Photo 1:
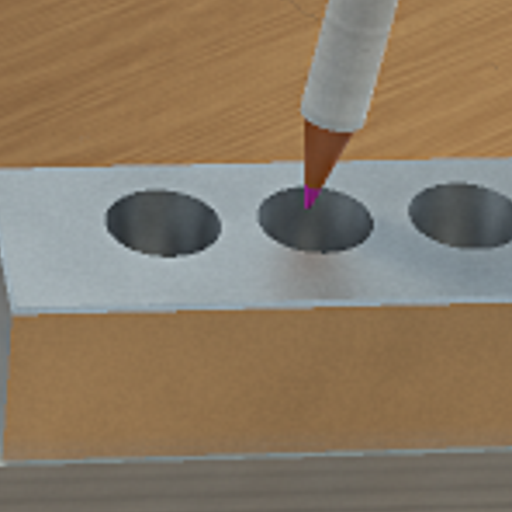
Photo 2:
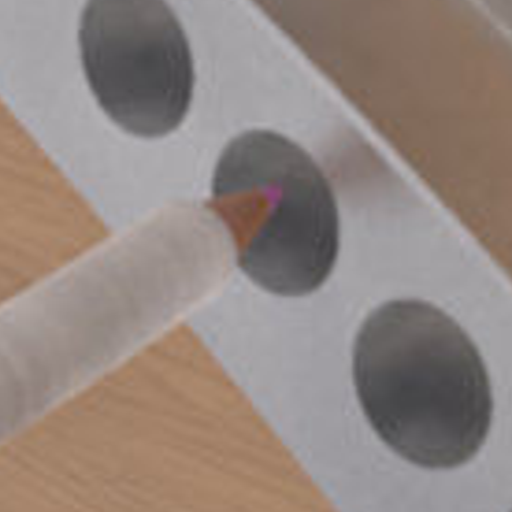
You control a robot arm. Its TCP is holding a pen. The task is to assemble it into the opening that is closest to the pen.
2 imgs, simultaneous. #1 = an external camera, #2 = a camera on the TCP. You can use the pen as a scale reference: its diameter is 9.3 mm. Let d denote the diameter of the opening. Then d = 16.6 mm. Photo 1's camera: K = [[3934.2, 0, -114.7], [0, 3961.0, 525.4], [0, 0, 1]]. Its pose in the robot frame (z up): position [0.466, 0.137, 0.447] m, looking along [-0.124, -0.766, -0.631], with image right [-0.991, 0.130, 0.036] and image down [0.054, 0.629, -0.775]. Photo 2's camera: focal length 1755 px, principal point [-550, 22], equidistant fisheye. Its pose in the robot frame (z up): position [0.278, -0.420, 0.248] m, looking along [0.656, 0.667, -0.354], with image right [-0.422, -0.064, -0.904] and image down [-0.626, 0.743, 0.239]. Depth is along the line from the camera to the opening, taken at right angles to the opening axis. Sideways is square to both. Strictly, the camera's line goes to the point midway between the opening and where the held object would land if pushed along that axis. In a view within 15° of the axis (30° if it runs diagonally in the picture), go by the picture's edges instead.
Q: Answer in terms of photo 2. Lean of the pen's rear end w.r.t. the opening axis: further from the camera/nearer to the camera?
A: nearer
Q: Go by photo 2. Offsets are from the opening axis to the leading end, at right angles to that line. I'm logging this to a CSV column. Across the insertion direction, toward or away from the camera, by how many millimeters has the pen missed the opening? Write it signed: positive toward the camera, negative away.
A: 2.3
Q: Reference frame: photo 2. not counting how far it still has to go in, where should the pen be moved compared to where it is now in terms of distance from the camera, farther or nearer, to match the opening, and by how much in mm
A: farther, 2.3 mm
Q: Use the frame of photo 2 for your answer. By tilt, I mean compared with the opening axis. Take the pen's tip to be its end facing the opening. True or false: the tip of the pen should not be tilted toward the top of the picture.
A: True
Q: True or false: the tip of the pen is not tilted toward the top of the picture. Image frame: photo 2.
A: False
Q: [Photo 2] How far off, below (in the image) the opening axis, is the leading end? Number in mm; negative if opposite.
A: -1.8
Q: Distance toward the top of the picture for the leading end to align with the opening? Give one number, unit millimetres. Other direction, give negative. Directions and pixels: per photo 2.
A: -1.8
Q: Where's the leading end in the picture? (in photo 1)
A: [307, 207]
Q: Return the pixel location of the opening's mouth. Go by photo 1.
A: [315, 219]
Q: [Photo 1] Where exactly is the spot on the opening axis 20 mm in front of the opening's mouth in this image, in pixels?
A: [330, 100]
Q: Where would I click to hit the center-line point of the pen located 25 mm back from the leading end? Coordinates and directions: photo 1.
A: [349, 51]
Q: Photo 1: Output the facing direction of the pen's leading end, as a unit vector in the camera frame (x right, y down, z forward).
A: [-0.18, 0.81, 0.55]
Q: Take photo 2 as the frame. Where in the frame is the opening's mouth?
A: [273, 213]
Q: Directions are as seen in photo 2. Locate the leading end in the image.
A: [279, 189]
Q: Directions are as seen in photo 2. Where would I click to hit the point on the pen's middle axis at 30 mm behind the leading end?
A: [90, 316]
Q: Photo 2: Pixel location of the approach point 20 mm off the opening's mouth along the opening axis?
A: [126, 282]
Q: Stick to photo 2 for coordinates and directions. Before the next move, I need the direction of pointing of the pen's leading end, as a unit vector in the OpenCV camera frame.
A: [0.82, -0.28, 0.49]
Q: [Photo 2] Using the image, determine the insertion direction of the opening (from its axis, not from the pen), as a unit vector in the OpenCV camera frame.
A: [0.90, -0.24, 0.35]
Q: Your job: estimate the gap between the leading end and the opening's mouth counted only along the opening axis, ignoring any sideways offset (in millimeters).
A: 0.2 mm
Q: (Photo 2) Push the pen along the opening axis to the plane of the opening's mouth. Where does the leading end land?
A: [281, 188]
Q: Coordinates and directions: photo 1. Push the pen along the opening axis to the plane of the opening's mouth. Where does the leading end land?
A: [306, 208]
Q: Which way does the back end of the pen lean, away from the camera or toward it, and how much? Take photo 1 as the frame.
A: Away from the camera, 6 degrees.
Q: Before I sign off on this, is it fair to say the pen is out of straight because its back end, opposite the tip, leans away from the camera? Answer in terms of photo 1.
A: Yes
